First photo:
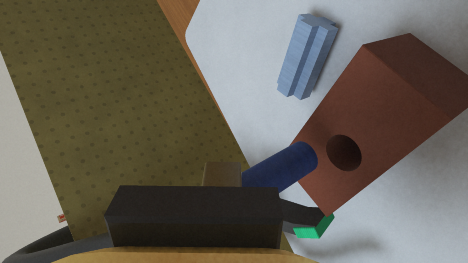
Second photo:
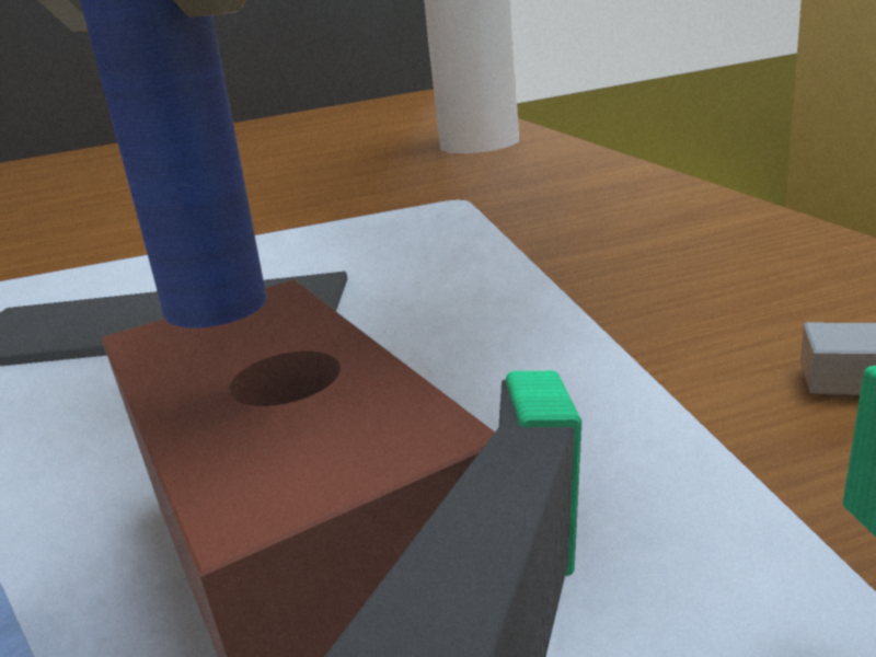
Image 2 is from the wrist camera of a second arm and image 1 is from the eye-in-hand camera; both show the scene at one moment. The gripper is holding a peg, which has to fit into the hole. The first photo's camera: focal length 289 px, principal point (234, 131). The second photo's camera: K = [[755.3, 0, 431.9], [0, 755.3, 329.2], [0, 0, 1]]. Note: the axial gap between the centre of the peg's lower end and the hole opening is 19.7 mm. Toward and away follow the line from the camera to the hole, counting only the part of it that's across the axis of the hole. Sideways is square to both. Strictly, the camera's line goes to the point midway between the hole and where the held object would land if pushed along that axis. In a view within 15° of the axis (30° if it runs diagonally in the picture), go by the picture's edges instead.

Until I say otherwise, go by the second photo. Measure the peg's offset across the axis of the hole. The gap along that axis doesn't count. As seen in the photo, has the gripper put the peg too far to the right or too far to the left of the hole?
It has put it too far to the left.
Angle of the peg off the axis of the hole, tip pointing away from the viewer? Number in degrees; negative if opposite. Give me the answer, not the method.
3
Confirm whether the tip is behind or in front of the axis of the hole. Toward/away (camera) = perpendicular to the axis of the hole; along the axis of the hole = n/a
in front
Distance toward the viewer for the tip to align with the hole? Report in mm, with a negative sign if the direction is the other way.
-6
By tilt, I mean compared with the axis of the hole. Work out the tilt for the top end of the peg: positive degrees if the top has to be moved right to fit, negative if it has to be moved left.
-2°
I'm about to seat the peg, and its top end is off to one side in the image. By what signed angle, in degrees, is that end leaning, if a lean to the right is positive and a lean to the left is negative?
2°
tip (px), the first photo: (304, 156)
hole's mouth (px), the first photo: (342, 153)
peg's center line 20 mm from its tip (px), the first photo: (278, 172)
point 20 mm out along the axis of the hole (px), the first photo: (320, 166)
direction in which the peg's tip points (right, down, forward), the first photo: [0.78, -0.35, 0.53]
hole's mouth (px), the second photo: (285, 376)
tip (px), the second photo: (215, 304)
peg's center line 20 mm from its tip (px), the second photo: (189, 191)
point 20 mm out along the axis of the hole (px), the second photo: (262, 280)
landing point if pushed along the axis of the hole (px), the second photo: (242, 403)
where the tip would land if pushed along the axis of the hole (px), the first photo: (326, 144)
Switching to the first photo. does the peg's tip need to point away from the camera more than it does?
yes
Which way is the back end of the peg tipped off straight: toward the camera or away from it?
The back end is tipped away from the camera.
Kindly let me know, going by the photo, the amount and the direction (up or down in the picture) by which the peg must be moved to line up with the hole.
Down, 9 mm
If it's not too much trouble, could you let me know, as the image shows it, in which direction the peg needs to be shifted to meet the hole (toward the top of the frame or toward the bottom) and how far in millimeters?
Toward the bottom of the frame, 9 mm
